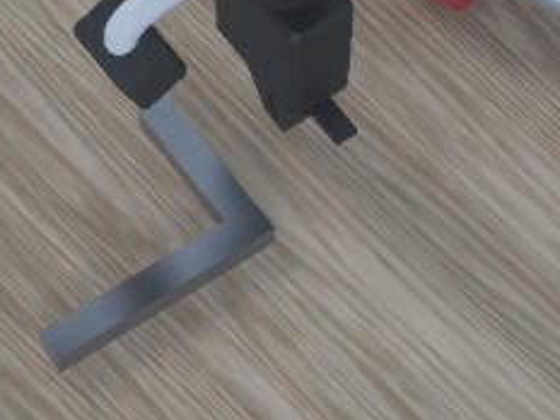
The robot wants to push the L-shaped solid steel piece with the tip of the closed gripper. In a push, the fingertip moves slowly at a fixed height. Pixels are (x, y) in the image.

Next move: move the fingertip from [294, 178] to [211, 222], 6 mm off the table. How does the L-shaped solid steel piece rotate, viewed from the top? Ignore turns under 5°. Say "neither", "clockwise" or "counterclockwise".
neither
